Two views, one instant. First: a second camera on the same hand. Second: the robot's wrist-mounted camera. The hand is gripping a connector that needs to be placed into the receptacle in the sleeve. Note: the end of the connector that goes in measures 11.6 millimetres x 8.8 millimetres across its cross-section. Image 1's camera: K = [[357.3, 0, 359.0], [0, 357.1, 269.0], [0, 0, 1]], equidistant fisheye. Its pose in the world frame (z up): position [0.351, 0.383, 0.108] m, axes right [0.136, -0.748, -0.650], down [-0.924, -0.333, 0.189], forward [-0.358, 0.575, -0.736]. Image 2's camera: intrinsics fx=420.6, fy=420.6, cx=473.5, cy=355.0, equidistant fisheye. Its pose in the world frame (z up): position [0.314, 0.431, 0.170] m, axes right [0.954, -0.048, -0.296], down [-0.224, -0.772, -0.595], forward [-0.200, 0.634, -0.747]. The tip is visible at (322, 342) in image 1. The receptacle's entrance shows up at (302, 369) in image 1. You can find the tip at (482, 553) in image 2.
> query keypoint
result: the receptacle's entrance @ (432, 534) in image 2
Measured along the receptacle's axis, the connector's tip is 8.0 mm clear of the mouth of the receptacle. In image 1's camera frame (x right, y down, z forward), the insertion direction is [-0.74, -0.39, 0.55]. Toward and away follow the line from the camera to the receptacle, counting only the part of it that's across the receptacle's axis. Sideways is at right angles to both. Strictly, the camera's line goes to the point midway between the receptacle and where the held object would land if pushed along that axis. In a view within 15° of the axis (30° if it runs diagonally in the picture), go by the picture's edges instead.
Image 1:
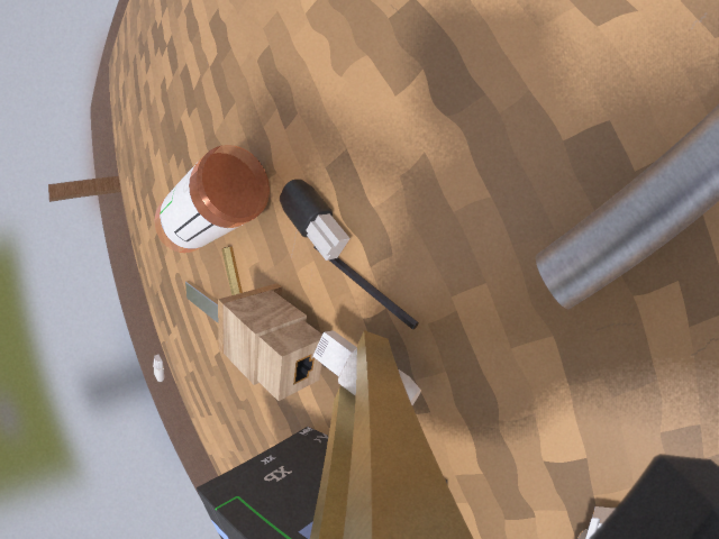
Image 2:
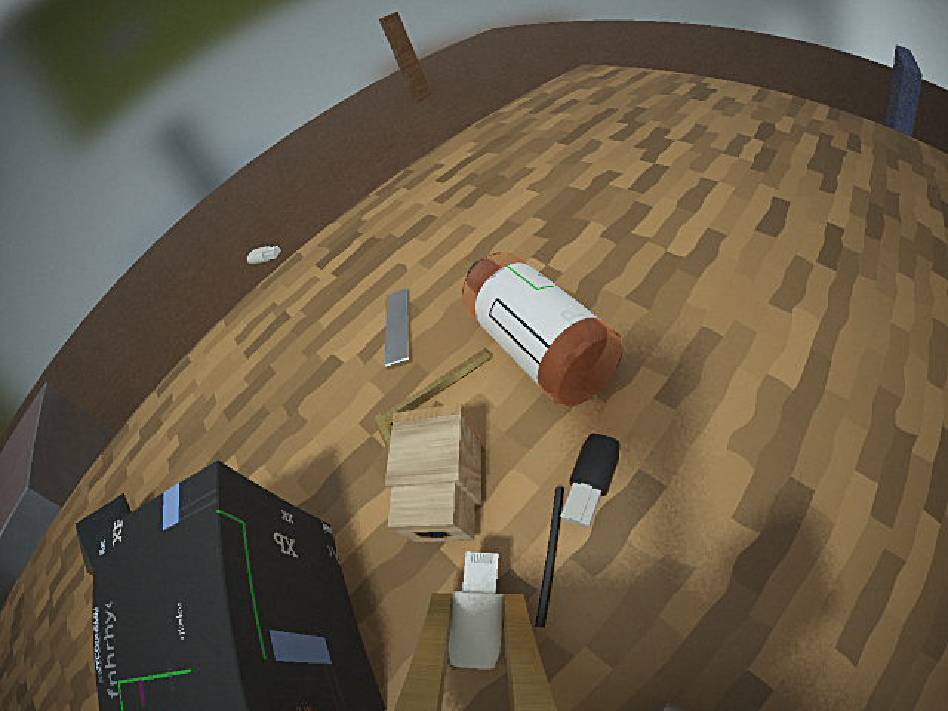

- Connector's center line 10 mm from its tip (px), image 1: (341, 357)
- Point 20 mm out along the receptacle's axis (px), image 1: (334, 395)
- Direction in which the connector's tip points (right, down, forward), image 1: [-0.76, -0.46, 0.46]
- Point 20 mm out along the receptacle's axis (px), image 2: (430, 584)
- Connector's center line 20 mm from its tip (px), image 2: (477, 606)
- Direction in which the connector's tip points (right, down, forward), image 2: [0.08, -0.84, 0.54]
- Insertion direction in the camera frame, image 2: [0.01, -0.78, 0.62]
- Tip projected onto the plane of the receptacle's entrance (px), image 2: (482, 532)
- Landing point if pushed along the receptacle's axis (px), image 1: (309, 333)
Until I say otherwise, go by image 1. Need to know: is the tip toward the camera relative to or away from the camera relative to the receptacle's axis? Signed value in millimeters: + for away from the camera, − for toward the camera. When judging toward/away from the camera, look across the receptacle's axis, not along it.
-13.2
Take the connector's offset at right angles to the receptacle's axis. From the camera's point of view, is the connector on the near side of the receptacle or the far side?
The near side.
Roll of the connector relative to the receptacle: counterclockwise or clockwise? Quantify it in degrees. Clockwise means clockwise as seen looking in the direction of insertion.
17° clockwise
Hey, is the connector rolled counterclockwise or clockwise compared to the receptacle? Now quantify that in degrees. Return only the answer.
17° clockwise
